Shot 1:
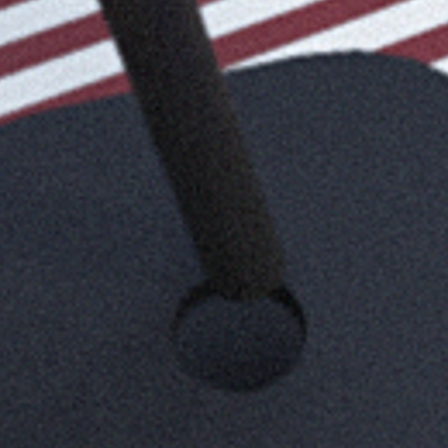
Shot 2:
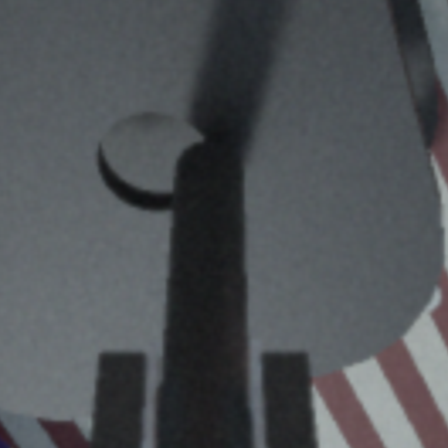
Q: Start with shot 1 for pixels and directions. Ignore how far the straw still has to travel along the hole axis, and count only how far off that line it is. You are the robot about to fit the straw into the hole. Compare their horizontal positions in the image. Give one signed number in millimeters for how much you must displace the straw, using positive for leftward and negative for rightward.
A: +0.8 mm
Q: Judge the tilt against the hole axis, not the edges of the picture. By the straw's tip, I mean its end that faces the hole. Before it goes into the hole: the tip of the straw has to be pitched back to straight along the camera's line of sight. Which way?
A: Away from the lens
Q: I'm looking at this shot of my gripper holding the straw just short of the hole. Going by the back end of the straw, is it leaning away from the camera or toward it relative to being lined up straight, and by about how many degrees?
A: Away from the camera, 4°
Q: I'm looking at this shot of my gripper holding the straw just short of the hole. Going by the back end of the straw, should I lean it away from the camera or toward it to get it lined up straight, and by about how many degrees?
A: Toward the camera, 4°
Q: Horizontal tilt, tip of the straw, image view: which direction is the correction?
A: Left
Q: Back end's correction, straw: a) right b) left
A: a
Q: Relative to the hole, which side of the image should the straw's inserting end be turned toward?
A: Left
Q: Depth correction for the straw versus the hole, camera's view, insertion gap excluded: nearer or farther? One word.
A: nearer
